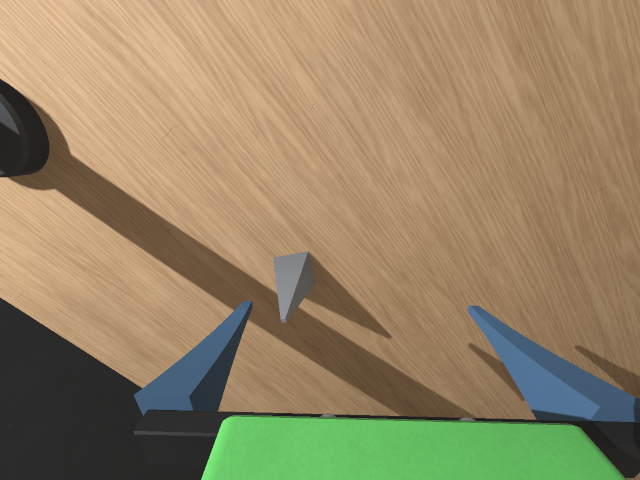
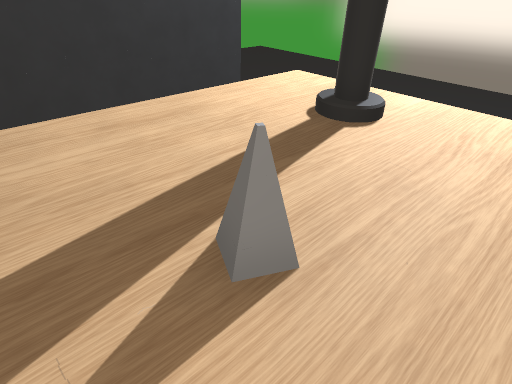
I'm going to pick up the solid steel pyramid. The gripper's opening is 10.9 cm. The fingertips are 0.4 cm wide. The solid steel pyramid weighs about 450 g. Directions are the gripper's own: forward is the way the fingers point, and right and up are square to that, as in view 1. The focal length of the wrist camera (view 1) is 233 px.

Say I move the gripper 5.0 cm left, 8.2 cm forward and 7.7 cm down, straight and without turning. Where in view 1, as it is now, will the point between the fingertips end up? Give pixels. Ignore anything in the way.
[289, 314]

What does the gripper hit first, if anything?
Nothing
